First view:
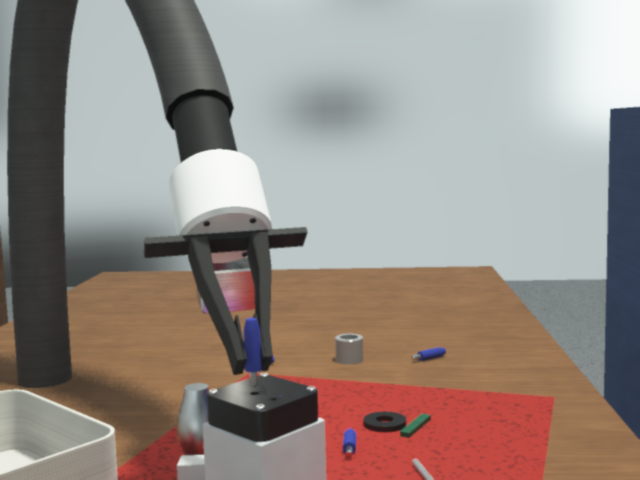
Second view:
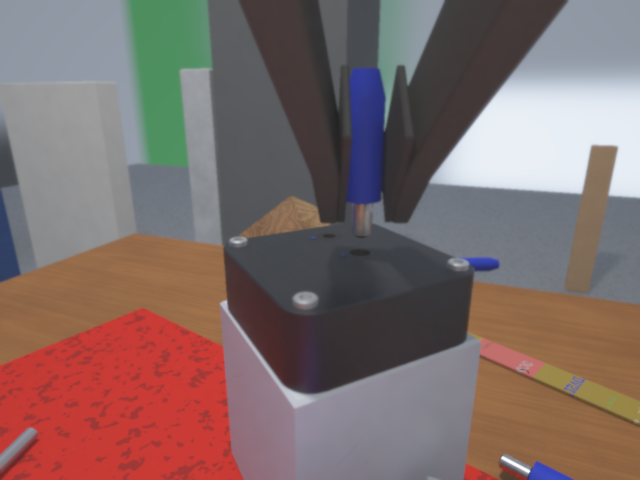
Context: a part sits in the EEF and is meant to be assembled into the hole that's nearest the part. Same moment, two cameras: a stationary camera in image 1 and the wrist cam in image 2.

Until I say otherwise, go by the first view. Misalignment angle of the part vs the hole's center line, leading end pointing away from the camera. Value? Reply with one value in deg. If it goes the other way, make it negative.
0.0

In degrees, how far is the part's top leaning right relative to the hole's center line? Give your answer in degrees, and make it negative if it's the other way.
0.0

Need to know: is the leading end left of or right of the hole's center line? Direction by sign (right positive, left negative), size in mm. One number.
-0.2
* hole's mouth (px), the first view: (254, 393)
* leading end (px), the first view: (254, 385)
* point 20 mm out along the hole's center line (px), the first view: (253, 364)
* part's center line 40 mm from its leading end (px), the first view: (251, 328)
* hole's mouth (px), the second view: (359, 252)
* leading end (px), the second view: (361, 235)
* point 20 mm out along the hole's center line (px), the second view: (361, 186)
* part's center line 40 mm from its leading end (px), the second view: (365, 93)
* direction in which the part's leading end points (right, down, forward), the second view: [0.00, 0.95, 0.31]
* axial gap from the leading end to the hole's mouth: 5.3 mm
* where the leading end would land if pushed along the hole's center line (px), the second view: (360, 252)
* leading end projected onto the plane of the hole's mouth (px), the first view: (254, 393)

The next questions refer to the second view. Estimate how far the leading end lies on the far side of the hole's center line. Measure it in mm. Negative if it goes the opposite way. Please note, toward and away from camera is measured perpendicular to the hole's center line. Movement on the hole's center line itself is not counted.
-0.1
